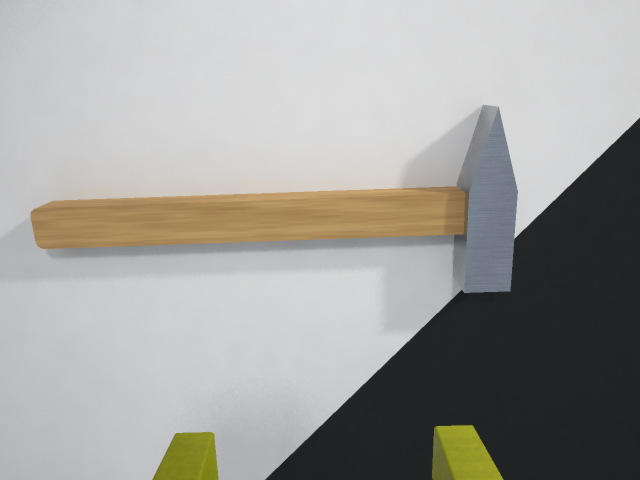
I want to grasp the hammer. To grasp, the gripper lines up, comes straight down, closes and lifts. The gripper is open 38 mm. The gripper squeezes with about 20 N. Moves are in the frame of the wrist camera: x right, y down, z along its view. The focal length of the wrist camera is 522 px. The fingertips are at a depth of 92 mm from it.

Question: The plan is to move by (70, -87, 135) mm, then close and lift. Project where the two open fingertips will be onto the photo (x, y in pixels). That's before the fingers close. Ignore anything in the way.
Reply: (438, 128) and (526, 126)

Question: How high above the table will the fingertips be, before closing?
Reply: 6 mm

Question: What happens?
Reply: It's held firmly, and lifts cleanly.
